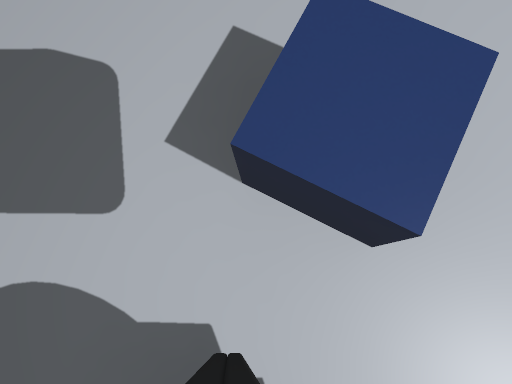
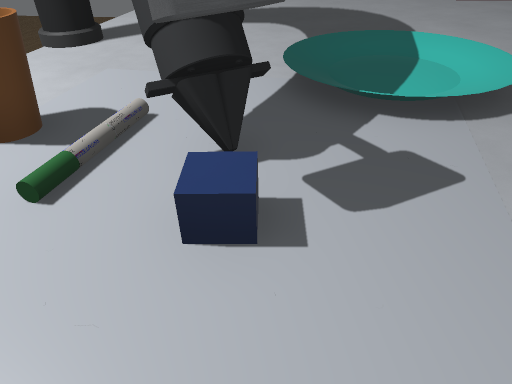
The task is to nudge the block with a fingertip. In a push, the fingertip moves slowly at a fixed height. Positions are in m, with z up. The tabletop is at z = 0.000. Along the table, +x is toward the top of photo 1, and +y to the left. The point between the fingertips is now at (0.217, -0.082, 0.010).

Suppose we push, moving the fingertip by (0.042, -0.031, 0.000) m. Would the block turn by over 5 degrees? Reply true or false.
true

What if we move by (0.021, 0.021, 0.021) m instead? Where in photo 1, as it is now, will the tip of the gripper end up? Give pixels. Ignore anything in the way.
(113, 275)
